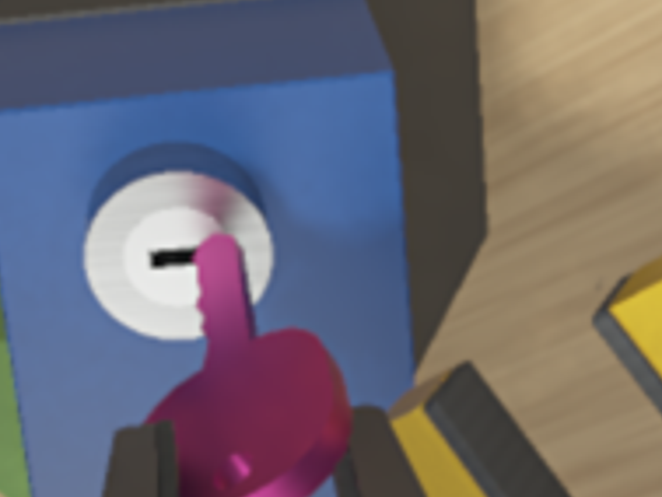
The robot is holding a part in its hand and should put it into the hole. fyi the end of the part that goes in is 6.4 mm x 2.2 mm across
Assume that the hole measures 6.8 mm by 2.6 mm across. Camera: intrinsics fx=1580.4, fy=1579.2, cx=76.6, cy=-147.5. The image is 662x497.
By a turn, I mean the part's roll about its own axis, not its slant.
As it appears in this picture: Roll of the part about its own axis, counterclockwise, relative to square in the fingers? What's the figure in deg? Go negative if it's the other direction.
28.0
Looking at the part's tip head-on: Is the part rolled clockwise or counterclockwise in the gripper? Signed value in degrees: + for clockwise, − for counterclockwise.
28.0
